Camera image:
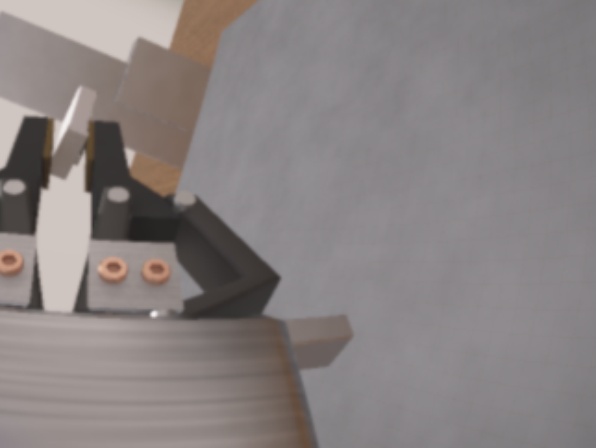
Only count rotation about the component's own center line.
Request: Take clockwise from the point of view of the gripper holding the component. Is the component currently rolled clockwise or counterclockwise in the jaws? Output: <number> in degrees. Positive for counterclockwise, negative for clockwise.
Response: -17.7

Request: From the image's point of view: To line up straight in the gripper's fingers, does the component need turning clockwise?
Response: no

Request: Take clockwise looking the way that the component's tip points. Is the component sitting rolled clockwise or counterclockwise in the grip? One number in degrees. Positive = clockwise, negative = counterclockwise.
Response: 17.7

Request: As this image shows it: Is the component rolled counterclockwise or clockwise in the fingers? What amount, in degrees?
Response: clockwise, 17.7°
